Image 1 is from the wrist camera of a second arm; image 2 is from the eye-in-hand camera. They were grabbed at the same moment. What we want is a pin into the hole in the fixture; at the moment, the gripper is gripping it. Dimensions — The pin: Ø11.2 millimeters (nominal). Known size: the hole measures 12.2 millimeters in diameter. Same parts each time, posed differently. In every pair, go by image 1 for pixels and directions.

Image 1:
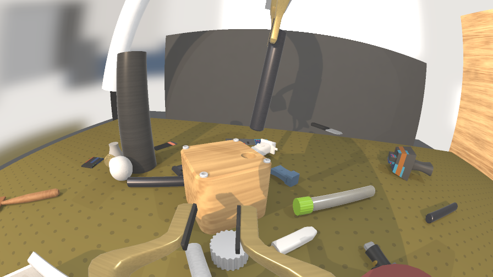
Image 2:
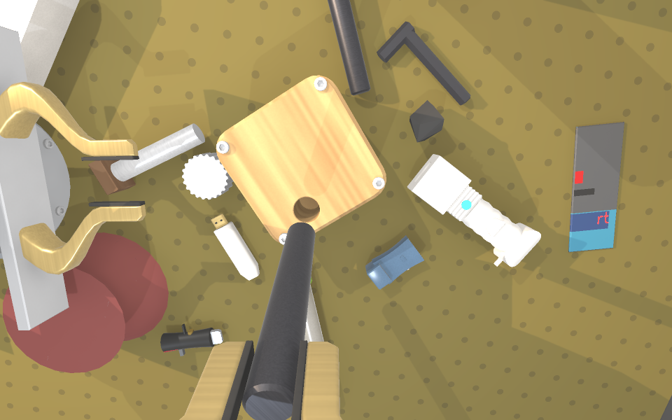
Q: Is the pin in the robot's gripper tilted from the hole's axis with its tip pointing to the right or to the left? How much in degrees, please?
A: 9° left
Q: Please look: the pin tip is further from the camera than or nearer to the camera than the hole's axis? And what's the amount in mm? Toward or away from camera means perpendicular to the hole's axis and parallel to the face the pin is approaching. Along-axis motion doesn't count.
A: 0.3 mm nearer
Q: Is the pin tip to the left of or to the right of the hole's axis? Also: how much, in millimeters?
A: 4.5 mm right
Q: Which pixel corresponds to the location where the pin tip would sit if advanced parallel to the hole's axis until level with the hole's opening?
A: (254, 155)
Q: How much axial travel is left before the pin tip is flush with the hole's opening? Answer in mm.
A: 22.3 mm

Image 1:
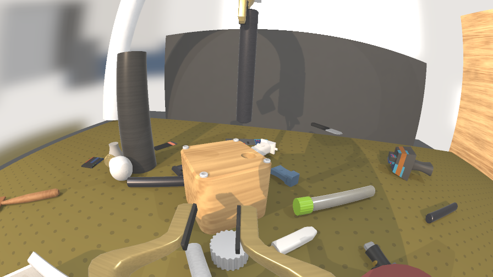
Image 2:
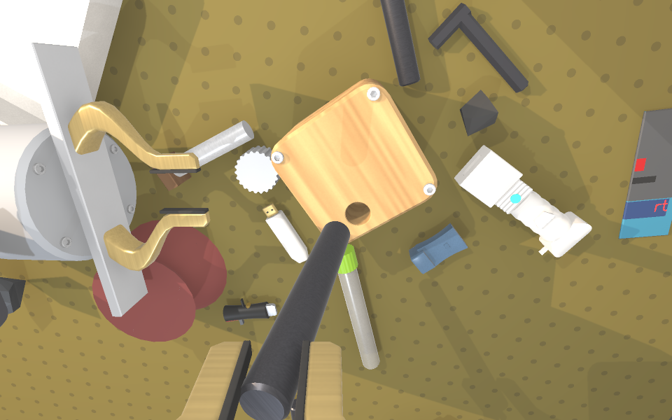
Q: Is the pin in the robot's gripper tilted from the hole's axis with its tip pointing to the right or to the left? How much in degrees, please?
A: 0°
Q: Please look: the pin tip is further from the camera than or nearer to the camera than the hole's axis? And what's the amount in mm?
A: 8.1 mm nearer
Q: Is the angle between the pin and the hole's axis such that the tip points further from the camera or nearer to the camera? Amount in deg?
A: 7° further
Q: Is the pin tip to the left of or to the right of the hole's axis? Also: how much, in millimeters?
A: 5.2 mm left
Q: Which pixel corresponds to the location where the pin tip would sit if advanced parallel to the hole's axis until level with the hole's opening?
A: (242, 159)
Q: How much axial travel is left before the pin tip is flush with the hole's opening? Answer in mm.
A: 30.0 mm
